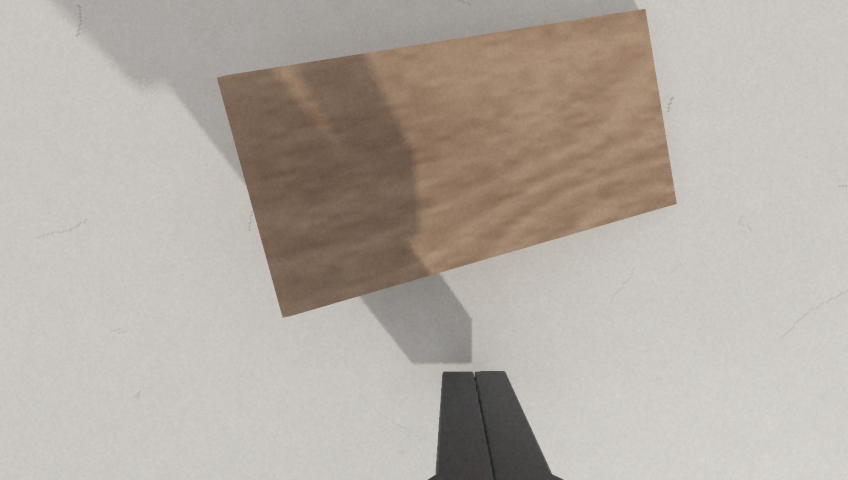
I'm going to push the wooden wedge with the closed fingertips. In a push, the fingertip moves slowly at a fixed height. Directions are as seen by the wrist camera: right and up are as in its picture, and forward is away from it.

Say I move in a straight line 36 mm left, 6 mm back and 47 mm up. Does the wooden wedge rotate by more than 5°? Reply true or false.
true
